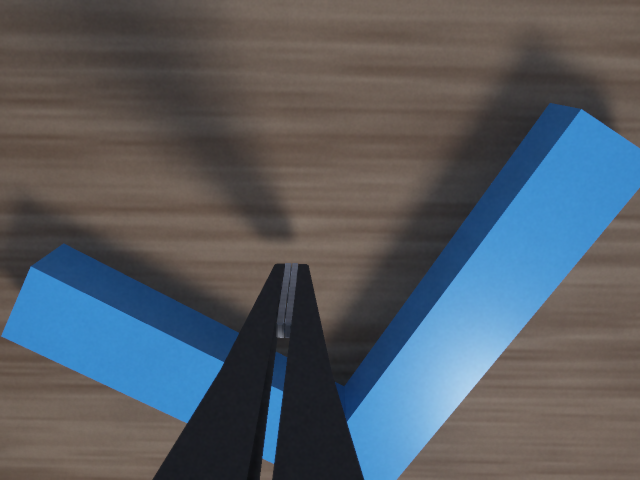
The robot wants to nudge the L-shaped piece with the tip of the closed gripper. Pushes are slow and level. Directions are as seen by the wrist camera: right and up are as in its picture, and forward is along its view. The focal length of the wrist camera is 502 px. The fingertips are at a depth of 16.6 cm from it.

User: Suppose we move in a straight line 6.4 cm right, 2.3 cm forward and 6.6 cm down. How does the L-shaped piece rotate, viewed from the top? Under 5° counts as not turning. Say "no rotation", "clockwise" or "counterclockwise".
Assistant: clockwise

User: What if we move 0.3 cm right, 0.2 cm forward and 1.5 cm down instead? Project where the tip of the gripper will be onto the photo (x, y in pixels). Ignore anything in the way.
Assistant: [300, 315]

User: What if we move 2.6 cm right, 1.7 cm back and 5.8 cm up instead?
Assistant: [377, 76]
